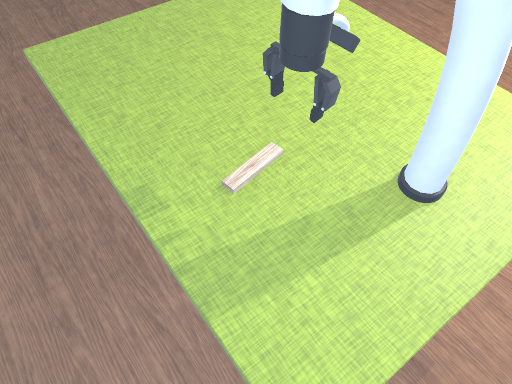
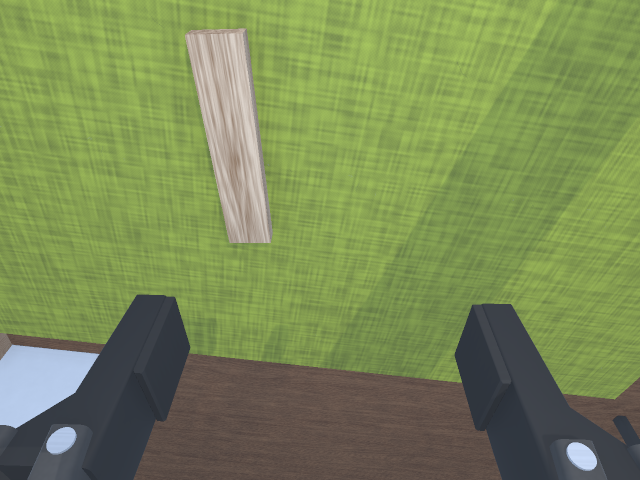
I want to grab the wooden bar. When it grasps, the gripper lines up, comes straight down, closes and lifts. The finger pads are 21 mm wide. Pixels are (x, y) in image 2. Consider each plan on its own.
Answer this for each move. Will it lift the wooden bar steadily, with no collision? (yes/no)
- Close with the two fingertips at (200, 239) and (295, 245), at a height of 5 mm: yes
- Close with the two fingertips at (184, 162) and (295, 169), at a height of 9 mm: yes
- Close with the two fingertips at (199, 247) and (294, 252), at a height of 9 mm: no
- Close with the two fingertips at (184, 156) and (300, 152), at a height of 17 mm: no
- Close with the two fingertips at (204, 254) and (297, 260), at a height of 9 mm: no
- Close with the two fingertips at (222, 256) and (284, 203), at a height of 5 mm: no
